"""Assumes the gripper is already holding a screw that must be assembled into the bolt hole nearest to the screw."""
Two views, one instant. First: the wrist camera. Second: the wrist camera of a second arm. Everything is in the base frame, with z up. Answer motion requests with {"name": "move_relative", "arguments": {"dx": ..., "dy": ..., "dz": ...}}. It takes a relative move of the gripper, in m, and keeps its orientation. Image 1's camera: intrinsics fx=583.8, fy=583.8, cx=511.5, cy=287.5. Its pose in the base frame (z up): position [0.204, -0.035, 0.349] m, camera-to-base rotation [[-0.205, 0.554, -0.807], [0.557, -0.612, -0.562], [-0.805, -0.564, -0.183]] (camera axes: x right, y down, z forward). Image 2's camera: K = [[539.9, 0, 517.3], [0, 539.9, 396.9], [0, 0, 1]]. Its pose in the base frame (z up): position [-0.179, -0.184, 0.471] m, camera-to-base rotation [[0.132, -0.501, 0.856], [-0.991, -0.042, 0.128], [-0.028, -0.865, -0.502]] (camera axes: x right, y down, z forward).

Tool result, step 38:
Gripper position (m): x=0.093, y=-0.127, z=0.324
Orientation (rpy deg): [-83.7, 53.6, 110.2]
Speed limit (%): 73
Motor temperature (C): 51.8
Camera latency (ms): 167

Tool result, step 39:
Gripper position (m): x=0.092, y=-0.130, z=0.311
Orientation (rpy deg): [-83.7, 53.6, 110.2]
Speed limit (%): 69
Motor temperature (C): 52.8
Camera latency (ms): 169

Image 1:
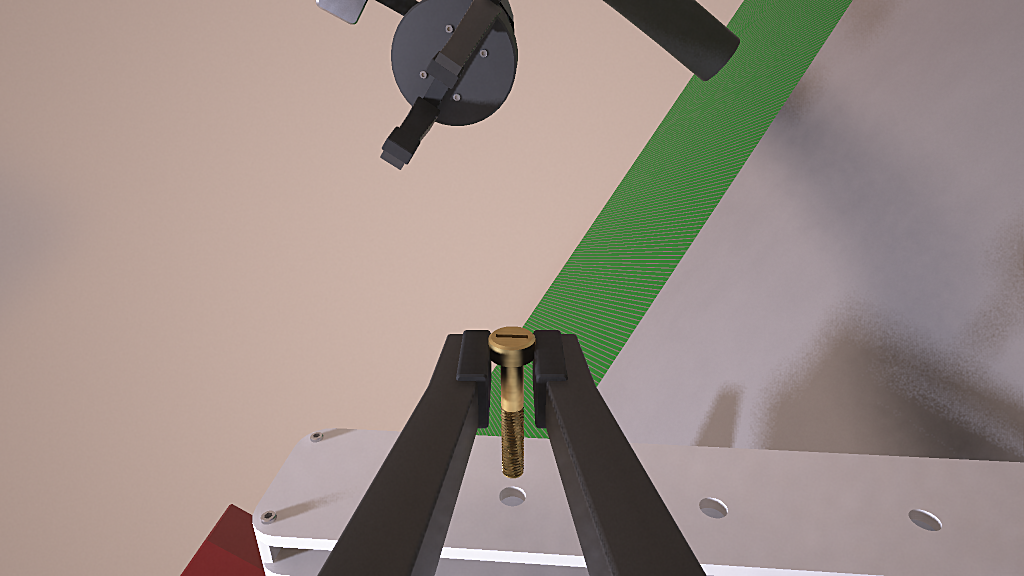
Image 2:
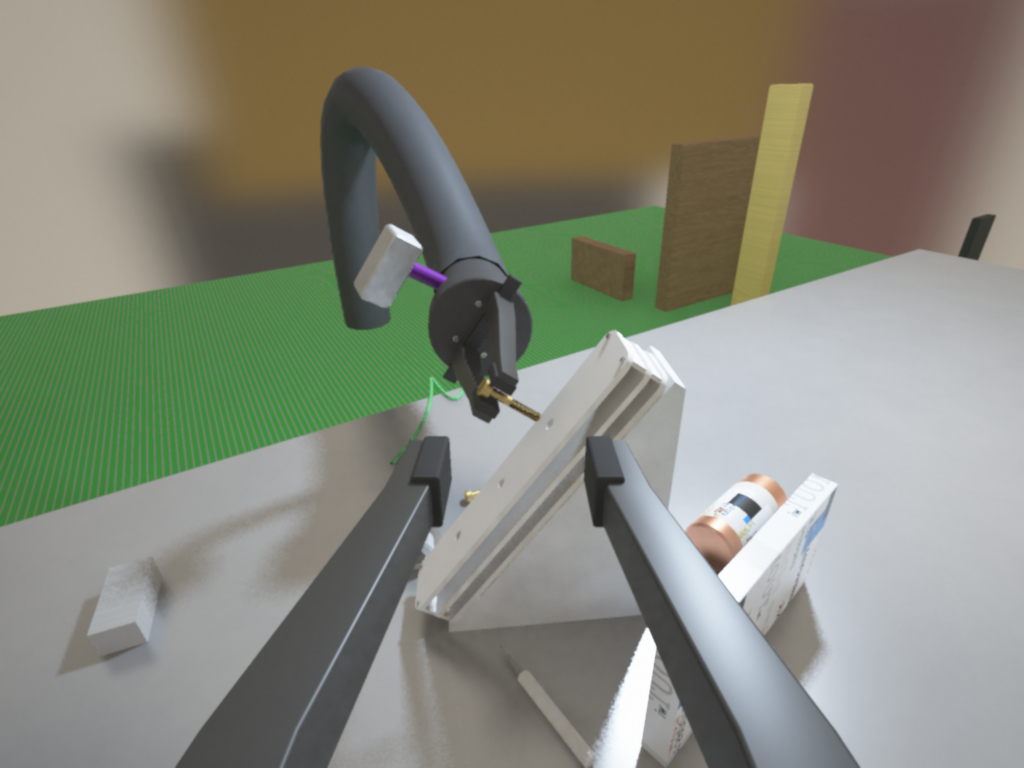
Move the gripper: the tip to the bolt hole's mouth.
{"name": "move_relative", "arguments": {"dx": 0.002, "dy": -0.007, "dz": -0.005}}

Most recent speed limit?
69%

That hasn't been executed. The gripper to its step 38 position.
{"name": "move_relative", "arguments": {"dx": 0.001, "dy": 0.003, "dz": 0.013}}
